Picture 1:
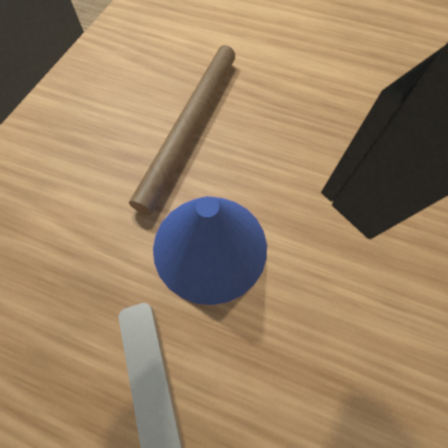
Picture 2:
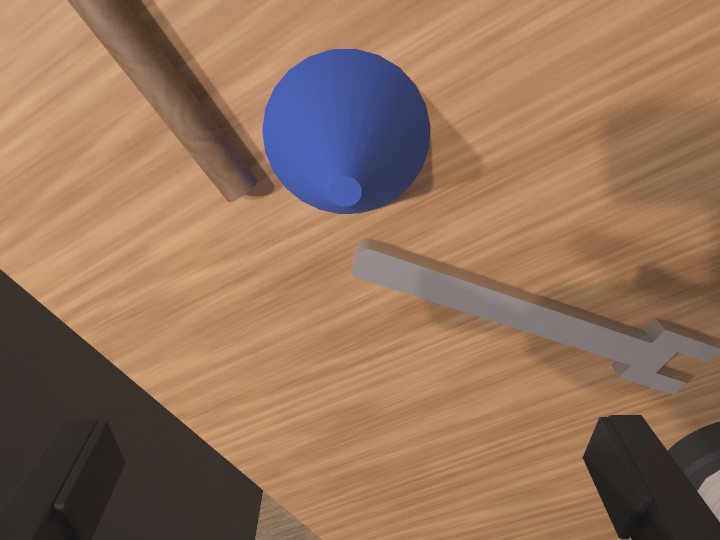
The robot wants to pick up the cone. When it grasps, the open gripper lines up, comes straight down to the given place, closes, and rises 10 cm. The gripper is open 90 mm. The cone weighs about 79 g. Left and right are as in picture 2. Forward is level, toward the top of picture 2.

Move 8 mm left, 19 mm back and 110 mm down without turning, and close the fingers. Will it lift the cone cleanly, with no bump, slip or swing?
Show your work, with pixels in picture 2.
Open fingertips: [221, 239] and [445, 238]
Their height above the table: 37 mm
Way in: clear.
Between the pads: nothing. They close 7 mm to the side of it.
Answer: No.
